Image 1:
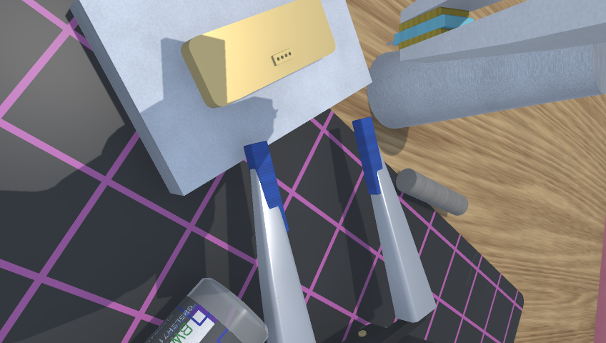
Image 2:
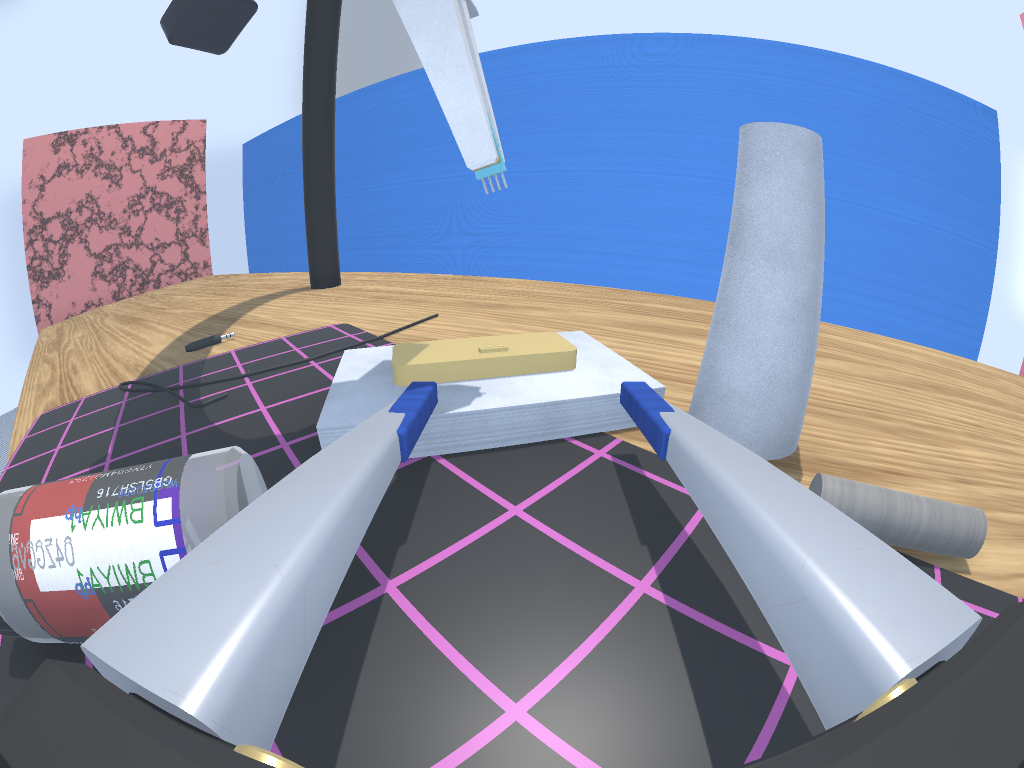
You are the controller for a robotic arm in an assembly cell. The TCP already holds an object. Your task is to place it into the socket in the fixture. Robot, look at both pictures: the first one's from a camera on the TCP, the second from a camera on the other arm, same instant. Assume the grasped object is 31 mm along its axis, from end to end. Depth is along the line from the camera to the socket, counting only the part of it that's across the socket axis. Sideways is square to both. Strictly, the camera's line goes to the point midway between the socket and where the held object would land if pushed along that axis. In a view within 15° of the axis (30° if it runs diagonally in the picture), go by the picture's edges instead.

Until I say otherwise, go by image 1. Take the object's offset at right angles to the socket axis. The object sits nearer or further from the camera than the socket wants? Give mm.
Further, 0.9 mm.
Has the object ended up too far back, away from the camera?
Yes
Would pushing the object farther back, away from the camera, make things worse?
Yes
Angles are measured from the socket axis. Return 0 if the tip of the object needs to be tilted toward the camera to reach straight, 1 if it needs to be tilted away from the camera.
0
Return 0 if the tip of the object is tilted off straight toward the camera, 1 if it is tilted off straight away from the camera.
1
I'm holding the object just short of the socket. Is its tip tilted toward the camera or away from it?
Away from the camera.
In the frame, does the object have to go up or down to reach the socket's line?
It has to go up in the frame.
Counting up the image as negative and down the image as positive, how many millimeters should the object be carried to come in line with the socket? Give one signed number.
-8.5 mm
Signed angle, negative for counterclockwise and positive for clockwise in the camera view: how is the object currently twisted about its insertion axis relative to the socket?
25.8°
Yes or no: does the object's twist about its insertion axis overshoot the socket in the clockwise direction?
Yes
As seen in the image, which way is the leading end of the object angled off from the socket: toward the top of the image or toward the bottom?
bottom
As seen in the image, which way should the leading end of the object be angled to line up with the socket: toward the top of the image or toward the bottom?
top
